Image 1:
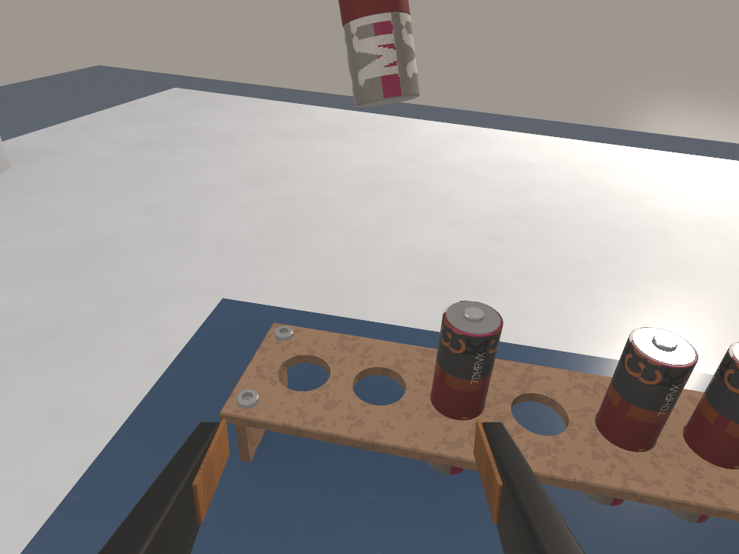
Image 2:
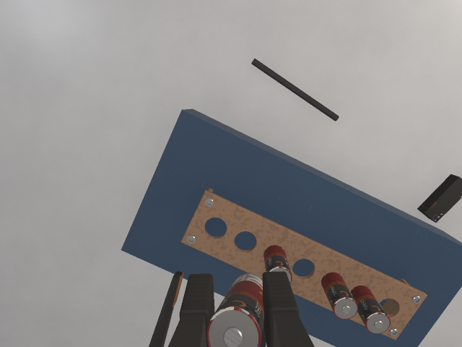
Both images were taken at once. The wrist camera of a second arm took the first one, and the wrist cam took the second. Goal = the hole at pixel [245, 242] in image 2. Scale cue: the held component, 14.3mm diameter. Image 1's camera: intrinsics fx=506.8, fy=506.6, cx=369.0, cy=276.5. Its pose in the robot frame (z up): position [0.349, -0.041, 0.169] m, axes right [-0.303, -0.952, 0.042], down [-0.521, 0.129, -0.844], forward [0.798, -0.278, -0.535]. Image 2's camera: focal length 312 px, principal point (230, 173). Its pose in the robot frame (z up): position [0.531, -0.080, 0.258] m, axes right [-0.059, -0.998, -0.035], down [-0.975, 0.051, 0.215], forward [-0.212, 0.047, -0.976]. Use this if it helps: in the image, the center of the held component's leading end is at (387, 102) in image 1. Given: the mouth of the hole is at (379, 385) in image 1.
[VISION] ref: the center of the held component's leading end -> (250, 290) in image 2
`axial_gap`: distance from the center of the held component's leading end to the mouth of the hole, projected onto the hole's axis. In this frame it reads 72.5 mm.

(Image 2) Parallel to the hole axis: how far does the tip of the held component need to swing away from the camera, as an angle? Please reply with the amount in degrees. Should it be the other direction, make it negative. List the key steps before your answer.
If it were straight, the held component would be seen about 33° from end-on
It's seen about 14° from end-on
Its rear end leans 33 - 14 = 19° towards the camera, so its tip points away from the camera
Answer: -19

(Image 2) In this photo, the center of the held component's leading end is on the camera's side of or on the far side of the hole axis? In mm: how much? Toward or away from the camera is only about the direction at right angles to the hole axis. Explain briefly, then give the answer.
Image 2: tip at (250, 290), hole at (245, 242)
Image 1: tip at (387, 102), hole at (379, 385)
Let g be the gap along the axis, d the offset away from image 2's camera, and s the offset to the right in image 2
s ≈ 1.7 mm
In image 2 it looks 19.5 mm out along the axis: 0.42 g + 0.91 d - 0.01 s = 19.5
In image 1 it looks 60.0 mm out along the axis: 0.71 g - 0.66 d + 0.24 s = 60.0
Solving: g = 72.7 mm, d = -12.1 mm
Answer: 12.1 mm to the camera's side

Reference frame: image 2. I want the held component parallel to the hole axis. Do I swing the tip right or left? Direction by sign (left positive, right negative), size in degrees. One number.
6

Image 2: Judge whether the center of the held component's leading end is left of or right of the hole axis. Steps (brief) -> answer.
Tip at (250, 290), hole at (245, 242)
Gap along the axis ≈ 72.5 mm
Pushed straight in, it lands at (247, 224)
Its miss has a component of 2.6 px right
Scale that way ≈ 1.55 px/mm
Offset = 2.6 / 1.55 = 1.7 mm
Answer: Right

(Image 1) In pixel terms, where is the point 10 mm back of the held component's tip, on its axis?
(380, 53)

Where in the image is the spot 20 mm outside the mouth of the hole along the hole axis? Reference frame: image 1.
(383, 327)

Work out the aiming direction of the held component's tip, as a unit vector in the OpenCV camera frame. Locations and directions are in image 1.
[0.15, 0.96, 0.25]

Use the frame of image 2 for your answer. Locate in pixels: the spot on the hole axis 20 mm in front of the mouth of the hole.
(245, 256)

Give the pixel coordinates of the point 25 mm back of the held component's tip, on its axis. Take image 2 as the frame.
(243, 308)

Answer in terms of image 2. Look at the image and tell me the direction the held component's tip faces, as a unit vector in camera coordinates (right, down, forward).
[0.15, 0.13, 0.98]

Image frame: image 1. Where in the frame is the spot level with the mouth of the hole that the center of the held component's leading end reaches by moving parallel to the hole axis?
(372, 356)

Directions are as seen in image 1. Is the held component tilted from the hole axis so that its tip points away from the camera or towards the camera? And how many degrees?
17° towards

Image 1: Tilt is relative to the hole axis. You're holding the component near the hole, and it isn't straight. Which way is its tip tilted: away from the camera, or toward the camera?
toward
